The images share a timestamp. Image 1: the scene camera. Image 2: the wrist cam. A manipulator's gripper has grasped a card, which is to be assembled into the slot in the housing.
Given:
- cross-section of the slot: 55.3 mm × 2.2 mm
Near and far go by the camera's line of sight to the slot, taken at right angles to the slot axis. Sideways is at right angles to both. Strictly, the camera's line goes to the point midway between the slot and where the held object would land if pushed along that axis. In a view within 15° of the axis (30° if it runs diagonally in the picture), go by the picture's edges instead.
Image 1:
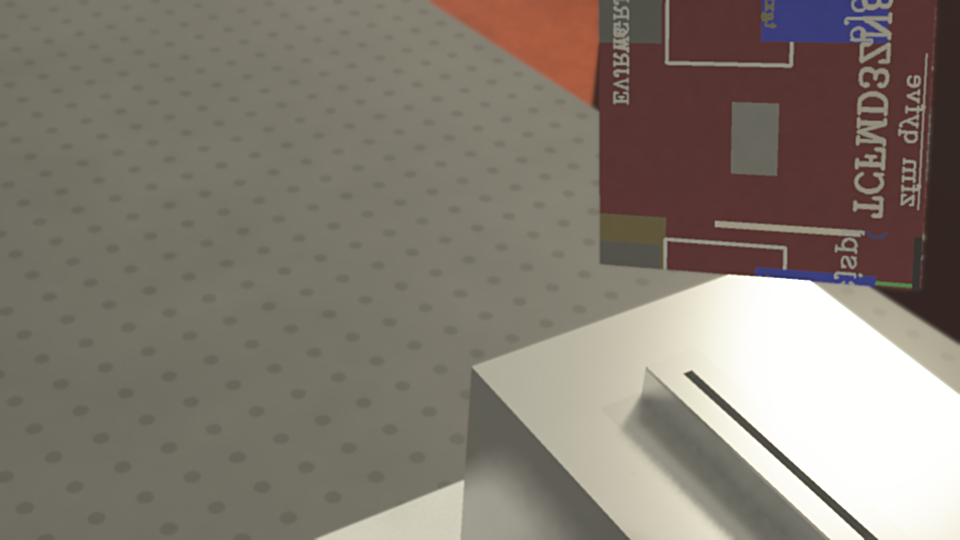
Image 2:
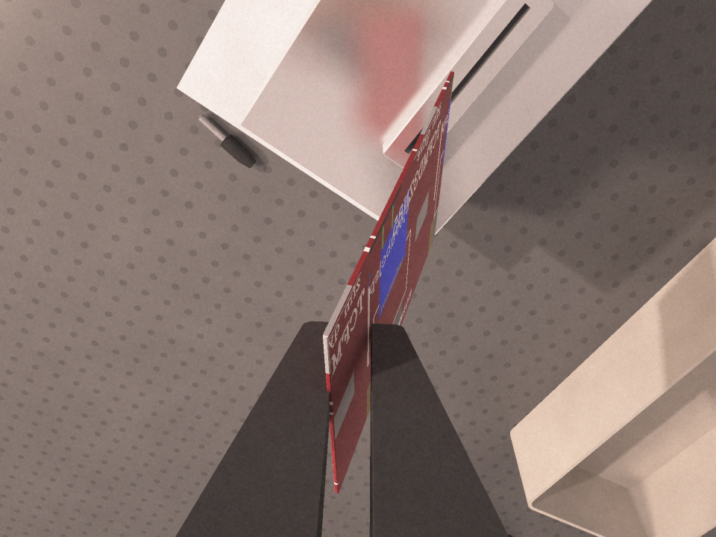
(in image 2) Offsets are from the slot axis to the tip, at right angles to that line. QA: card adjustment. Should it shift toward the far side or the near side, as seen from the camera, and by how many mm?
Near side, 8.7 mm

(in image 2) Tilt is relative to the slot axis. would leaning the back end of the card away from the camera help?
no

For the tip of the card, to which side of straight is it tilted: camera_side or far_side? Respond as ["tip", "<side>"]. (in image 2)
["tip", "camera_side"]

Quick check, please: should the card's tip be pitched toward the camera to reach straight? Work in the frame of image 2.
No

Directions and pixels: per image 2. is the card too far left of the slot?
yes

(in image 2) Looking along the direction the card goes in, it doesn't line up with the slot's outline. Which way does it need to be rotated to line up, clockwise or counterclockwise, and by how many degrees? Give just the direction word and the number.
clockwise 34

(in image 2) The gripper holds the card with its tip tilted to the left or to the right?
The tip is tilted to the right.

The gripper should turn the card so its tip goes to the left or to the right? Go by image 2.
So the tip goes to the left.

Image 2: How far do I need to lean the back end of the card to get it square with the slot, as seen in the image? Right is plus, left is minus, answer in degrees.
21°
